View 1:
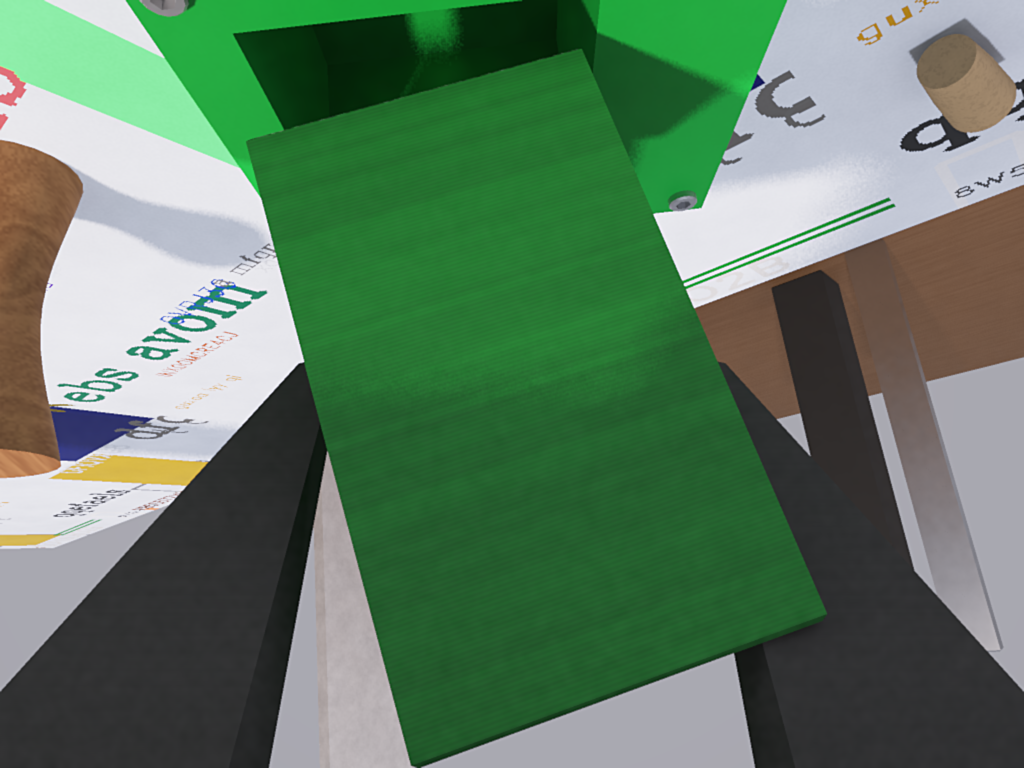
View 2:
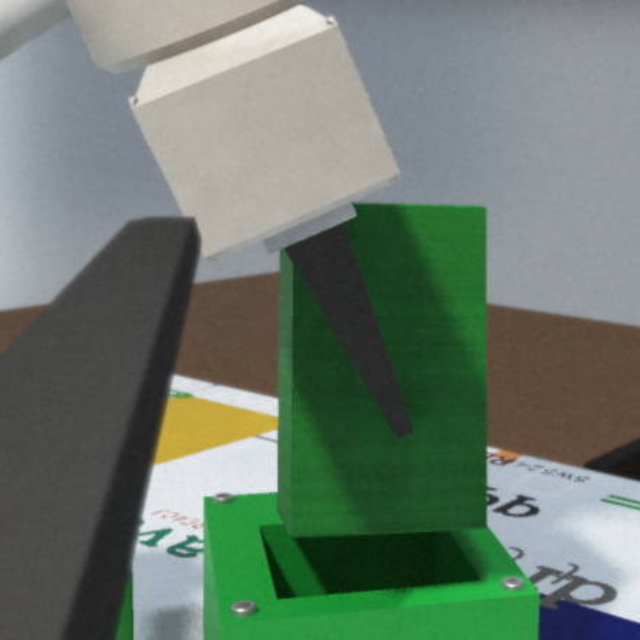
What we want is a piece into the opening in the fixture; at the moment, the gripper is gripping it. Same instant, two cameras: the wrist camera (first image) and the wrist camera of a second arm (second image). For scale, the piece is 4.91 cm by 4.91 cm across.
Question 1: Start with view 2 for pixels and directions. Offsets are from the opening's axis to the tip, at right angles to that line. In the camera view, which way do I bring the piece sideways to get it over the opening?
To the left

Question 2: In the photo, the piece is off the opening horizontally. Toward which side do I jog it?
The left side

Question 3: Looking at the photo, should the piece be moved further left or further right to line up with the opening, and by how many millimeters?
Further left, 2.9 mm

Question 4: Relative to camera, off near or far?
Near

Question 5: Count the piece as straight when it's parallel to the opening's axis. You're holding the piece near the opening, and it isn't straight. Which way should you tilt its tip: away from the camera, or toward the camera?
away

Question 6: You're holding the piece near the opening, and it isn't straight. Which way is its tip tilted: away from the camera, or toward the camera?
toward
